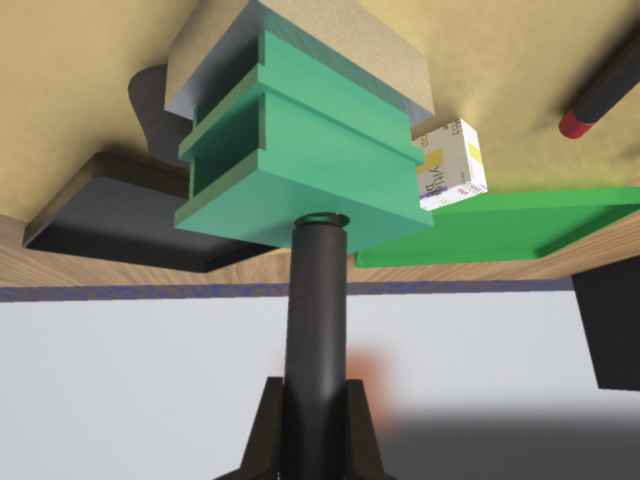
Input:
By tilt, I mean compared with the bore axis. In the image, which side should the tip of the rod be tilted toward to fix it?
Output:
Left
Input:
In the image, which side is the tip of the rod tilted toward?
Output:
Right
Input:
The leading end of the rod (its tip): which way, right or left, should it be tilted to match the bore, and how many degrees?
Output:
Left, 5°
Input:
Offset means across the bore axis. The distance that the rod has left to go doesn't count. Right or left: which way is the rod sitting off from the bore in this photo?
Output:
left
